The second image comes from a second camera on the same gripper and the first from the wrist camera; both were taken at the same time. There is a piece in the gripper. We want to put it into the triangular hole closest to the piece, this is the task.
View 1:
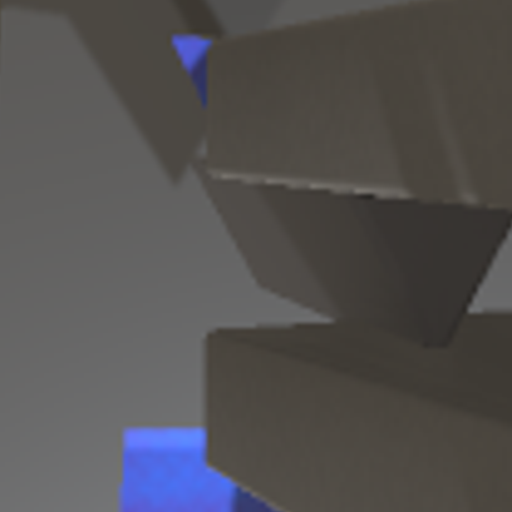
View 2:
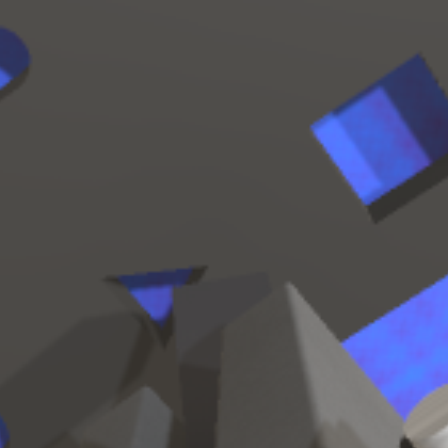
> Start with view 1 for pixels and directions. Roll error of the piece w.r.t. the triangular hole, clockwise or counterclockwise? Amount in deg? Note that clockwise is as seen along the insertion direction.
counterclockwise, 4 degrees
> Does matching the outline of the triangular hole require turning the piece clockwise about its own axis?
yes
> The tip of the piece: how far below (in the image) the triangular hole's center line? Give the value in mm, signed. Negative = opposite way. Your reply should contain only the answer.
9.2
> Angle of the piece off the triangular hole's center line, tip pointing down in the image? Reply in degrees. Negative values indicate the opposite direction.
0
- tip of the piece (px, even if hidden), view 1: (258, 200)
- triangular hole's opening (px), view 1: (247, 87)
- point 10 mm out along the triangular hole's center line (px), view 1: (275, 87)
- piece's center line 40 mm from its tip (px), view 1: (415, 239)
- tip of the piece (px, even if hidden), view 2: (222, 300)
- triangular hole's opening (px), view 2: (157, 298)
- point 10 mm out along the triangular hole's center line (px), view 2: (160, 337)
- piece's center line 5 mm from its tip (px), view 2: (226, 320)
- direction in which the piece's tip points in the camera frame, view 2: [-0.11, -0.46, 0.88]
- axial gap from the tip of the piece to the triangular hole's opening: 9.5 mm
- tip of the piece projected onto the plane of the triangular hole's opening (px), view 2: (216, 265)
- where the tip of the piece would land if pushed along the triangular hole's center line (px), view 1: (232, 193)
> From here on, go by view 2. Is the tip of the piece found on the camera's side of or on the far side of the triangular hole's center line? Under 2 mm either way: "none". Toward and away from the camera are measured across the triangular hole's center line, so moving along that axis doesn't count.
camera's side
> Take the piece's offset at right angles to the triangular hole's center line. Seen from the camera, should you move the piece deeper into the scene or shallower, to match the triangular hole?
Deeper
